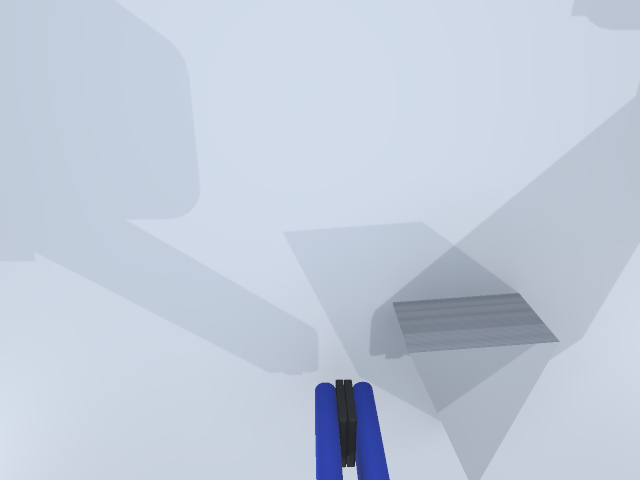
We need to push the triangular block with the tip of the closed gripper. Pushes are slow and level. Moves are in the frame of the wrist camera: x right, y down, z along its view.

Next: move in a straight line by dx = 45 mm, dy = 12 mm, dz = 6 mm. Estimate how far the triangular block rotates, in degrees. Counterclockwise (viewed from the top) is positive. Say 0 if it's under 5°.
34
